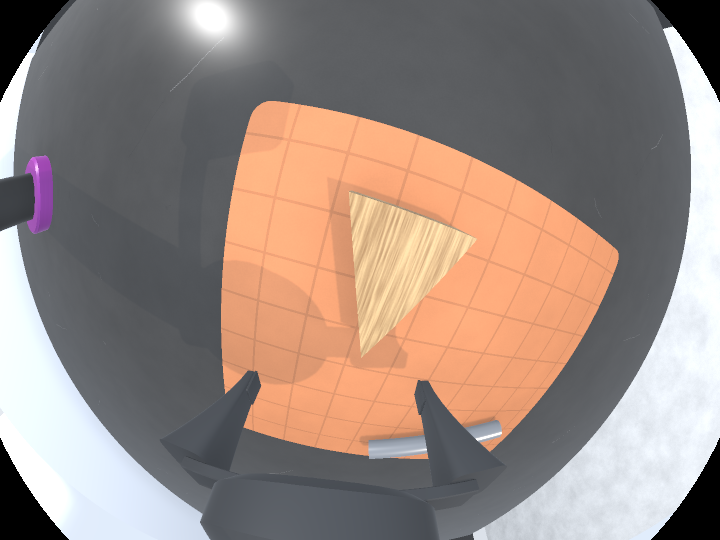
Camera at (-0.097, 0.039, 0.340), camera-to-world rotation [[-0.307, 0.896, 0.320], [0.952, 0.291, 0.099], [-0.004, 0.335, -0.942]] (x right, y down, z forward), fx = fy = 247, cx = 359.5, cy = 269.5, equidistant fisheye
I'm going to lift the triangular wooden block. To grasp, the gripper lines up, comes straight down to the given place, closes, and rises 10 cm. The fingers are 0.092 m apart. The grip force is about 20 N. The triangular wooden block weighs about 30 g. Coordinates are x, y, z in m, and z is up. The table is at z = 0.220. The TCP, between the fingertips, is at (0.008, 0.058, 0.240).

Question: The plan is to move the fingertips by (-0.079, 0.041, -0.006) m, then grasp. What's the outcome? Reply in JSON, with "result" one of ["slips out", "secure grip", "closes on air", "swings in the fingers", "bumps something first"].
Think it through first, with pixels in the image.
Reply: Open fingertips: (367, 277) and (532, 282)
Their height above the table: 0.015 m
Way in: a finger hits the triangular wooden block at (364, 298).
Answer: {"result": "bumps something first"}

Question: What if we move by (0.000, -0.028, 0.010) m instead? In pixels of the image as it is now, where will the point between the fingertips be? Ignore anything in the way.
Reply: (283, 385)
